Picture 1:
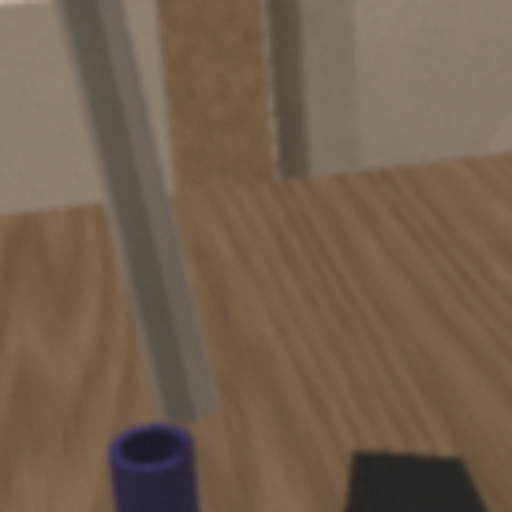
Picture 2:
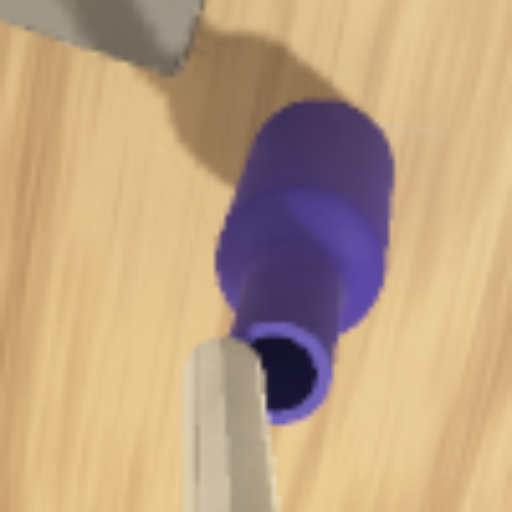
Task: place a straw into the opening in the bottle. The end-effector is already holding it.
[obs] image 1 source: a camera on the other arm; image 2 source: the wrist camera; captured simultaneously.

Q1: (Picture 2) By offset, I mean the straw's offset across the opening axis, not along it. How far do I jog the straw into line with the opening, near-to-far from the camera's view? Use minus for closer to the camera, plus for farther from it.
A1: +1.7 mm
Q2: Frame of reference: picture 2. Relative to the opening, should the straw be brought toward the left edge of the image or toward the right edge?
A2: It should be brought toward the right edge.
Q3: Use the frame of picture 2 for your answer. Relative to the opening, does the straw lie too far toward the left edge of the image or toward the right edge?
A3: It lies too far toward the left edge.
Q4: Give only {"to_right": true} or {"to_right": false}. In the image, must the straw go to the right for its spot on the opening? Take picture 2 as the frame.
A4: {"to_right": true}
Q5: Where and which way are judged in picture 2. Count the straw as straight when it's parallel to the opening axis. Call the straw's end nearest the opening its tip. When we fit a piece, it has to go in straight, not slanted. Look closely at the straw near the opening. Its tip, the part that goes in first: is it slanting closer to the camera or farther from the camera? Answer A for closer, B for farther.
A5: B
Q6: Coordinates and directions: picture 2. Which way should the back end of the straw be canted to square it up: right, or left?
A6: It should be canted left.
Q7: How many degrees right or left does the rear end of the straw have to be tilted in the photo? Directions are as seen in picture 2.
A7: 7° left.
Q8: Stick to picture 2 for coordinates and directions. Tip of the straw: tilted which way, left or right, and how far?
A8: 7° to the left
